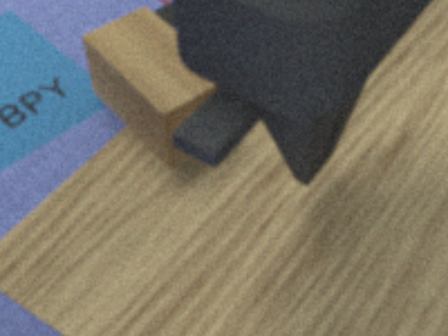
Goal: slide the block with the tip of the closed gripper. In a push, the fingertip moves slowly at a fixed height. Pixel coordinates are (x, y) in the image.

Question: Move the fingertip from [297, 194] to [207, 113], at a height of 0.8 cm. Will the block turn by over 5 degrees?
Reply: Yes
